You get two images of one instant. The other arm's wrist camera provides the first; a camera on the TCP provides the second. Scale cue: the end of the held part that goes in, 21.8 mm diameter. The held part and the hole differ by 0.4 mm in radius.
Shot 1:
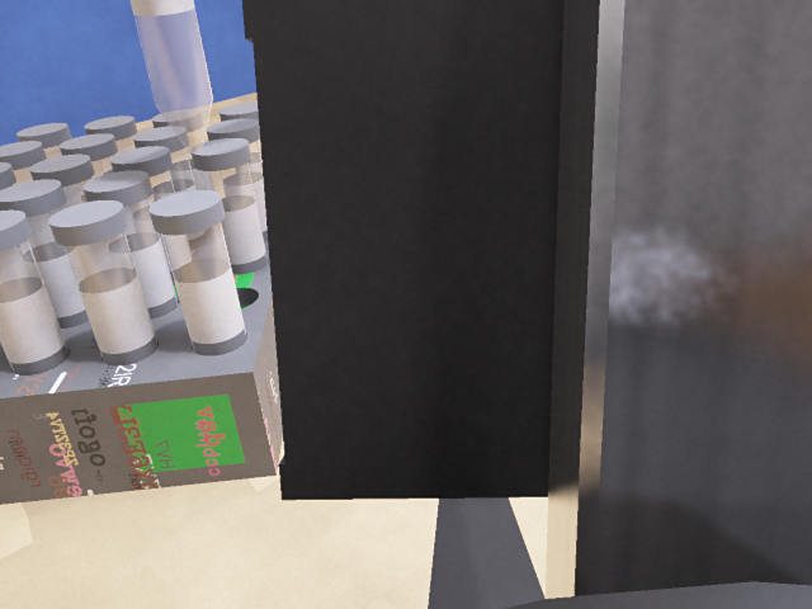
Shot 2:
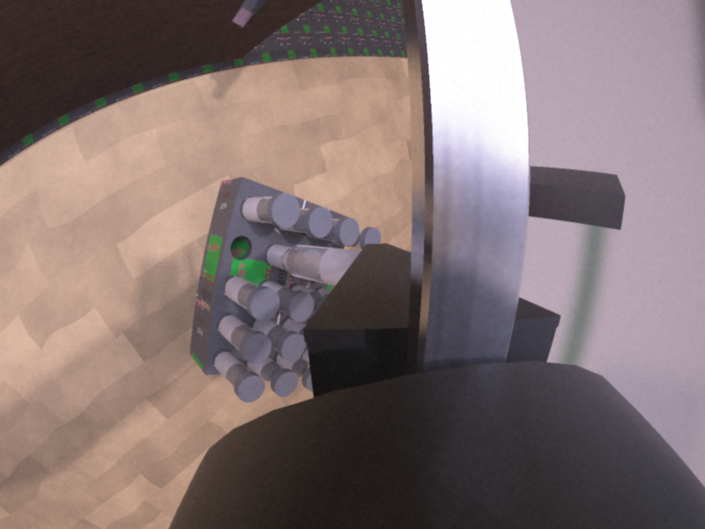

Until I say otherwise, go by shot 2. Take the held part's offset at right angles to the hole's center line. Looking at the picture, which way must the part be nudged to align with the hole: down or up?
Down
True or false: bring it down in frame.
True
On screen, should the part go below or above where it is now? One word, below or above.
below
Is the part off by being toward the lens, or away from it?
Away from the lens, 1 mm.
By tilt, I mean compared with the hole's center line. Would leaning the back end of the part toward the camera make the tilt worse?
Yes
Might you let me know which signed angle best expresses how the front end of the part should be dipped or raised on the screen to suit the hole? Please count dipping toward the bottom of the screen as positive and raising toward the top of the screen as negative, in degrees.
-3°
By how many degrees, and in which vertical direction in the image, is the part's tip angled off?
3° down
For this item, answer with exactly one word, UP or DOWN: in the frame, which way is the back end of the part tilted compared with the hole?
UP
